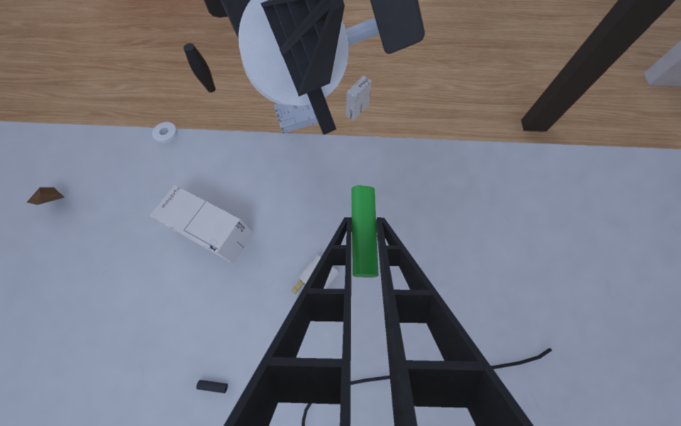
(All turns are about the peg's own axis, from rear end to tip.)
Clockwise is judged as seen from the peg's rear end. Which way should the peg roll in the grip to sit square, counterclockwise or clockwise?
counterclockwise

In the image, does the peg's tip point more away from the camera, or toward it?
away

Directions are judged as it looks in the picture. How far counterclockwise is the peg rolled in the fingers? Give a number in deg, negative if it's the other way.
-13
